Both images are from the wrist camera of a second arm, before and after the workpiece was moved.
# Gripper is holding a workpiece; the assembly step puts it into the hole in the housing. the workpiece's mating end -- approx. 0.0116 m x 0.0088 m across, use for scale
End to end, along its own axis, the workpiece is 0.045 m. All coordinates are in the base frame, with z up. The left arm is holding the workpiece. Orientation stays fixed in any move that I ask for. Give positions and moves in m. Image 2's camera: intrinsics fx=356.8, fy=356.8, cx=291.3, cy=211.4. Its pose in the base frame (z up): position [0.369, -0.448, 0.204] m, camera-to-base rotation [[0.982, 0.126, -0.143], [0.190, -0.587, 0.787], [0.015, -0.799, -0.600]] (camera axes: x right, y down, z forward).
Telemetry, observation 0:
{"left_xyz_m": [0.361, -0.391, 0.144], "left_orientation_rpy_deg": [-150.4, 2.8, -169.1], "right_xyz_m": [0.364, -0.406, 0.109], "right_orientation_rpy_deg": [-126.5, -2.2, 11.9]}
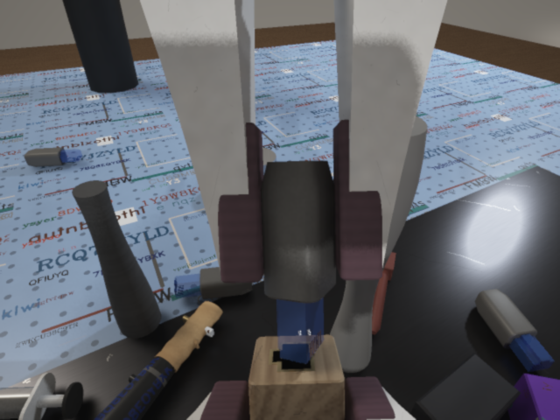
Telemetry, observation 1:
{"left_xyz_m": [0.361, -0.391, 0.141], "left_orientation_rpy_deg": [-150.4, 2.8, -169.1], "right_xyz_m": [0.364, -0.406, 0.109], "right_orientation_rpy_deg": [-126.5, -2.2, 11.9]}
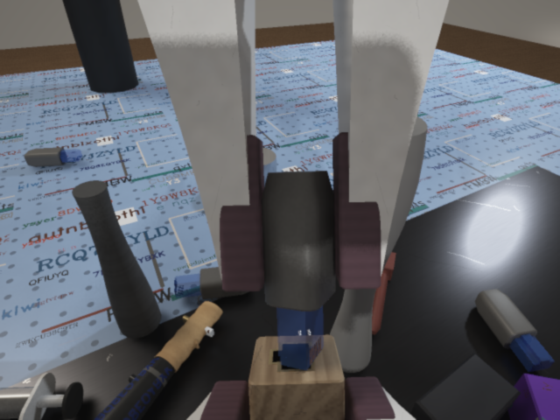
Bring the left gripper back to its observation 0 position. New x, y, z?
[0.361, -0.391, 0.144]
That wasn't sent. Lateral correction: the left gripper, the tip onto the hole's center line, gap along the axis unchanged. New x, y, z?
[0.359, -0.391, 0.141]
